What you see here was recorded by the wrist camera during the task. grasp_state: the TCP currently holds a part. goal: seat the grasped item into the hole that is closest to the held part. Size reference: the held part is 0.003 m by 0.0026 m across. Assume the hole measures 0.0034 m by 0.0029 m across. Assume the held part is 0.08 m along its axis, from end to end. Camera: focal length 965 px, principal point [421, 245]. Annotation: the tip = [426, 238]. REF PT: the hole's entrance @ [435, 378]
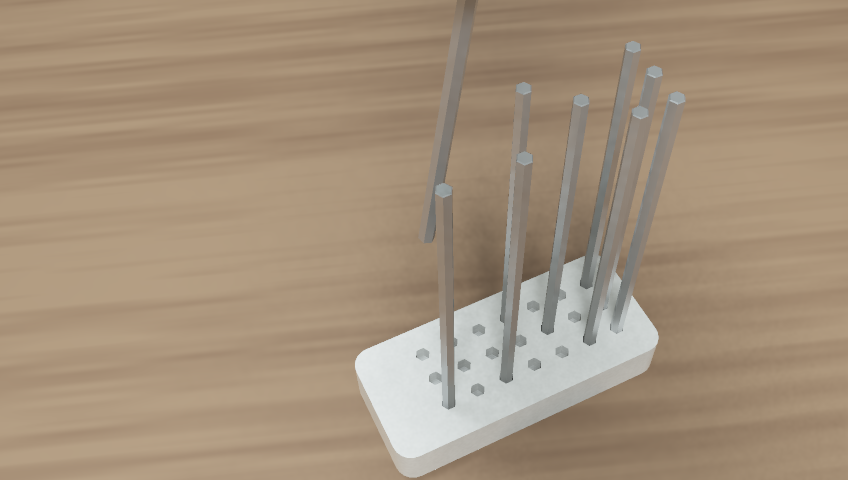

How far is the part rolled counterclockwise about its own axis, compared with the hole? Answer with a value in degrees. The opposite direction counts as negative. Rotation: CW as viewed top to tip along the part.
-15
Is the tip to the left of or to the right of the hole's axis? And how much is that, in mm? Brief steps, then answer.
Tip at [426, 238], hole at [435, 378]
Gap along the axis ≈ 54.8 mm
Pushed straight in, it lands at [433, 378]
Its miss has a component of 2.1 px left
Scale that way ≈ 4.47 px/mm
Offset = 2.1 / 4.47 = 0.5 mm
Answer: 0.5 mm left
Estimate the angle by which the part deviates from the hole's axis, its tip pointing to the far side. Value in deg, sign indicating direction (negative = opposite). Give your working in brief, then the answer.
If it were straight, the part would be seen about 35° from end-on
It's seen about 40° from end-on
Its top leans 40 - 35 = 5° to the far side, so its tip points to the near side
Answer: -5
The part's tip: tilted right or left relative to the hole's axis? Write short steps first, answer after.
Tip at [426, 238]
30 mm back along its center line: [447, 113]
If it were straight, that would be at [420, 124]
The difference has a component of 28.0 px right
At about 6.56 px/mm, that's 28.0 / 6.56 = 4.3 mm
Its top leans asin(4.3 / 30) = 8° that way, so its tip points left
Answer: Left
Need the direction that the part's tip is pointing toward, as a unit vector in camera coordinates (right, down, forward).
[-0.11, 0.63, 0.77]
